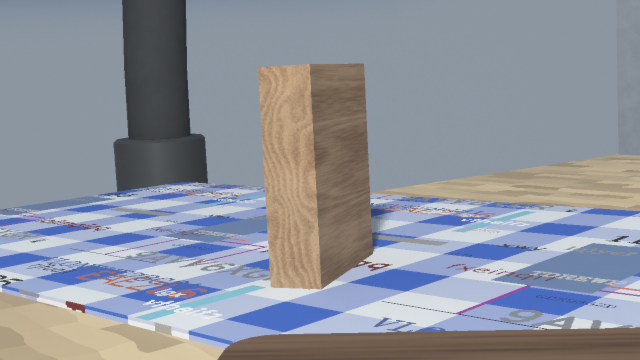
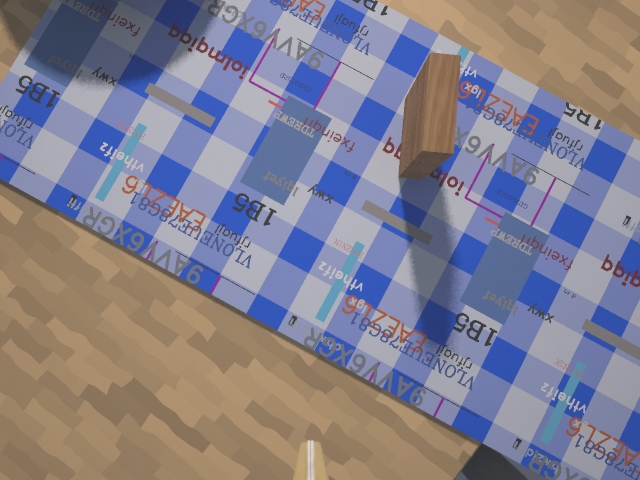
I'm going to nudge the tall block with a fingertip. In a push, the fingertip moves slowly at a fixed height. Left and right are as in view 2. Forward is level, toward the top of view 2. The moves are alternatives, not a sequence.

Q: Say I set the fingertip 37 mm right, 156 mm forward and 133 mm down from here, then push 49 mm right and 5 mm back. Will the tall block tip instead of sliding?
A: Yes.

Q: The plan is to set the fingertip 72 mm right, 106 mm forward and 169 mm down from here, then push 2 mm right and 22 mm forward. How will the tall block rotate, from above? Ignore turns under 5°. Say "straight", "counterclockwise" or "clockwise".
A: straight

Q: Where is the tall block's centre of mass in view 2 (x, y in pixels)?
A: (426, 123)

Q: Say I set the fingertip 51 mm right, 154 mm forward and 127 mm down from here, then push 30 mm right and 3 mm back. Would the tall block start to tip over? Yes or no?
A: Yes
